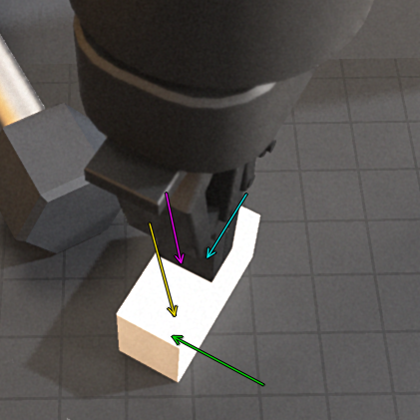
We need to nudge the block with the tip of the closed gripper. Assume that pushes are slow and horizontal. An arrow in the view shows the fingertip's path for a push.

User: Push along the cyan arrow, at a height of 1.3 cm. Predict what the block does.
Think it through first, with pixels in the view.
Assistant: The push goes from (246, 194) to (207, 257).
In the view, it goes mostly down.
The center of mass is at (188, 283). Projected to the push's height, it's at (188, 289).
The push's line passes through the center of mass.
Pushing down, through the center of mass, slides it with almost no turn.
Answer: It slides along with almost no turn.
